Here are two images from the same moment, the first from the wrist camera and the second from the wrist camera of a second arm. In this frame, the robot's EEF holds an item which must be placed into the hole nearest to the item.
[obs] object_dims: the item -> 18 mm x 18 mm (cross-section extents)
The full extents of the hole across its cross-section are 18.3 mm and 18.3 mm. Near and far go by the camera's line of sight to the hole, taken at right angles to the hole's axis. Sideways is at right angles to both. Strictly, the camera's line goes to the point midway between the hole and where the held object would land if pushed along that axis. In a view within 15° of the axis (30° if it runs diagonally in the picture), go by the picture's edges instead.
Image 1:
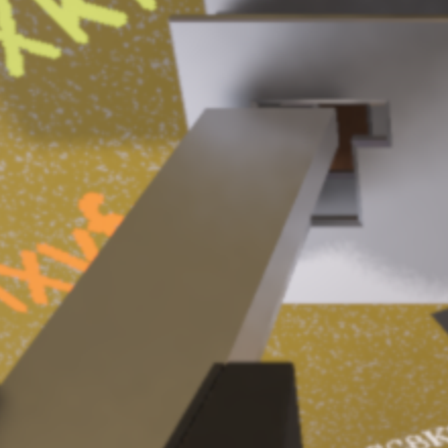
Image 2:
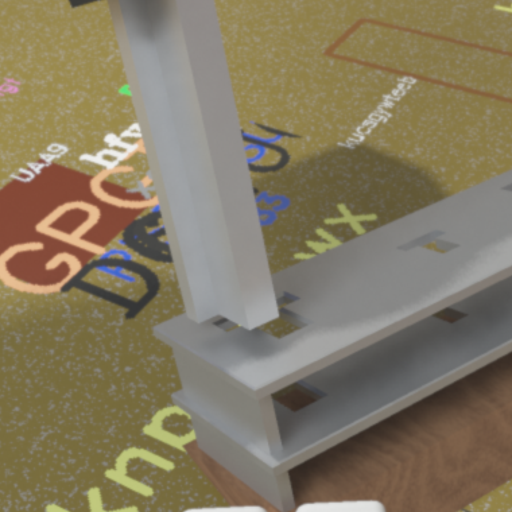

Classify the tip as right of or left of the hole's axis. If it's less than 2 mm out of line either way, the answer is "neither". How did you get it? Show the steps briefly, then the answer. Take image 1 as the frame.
Tip at (278,168), hole at (326,165)
Gap along the axis ≈ 3.8 mm
Pushed straight in, it lands at (283,158)
Its miss has a component of 42.1 px left
Scale that way ≈ 7.02 px/mm
Offset = 42.1 / 7.02 = 6.0 mm
Final answer: Left
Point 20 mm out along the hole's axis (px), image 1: (303,224)
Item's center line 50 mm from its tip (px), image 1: (185,357)
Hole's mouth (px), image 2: (271,318)
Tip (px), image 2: (242,312)
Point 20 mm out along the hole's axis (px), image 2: (254,233)
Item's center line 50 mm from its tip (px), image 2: (190,82)
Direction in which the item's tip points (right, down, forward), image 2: [0.21, 0.87, 0.45]
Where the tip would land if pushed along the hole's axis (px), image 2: (245,327)
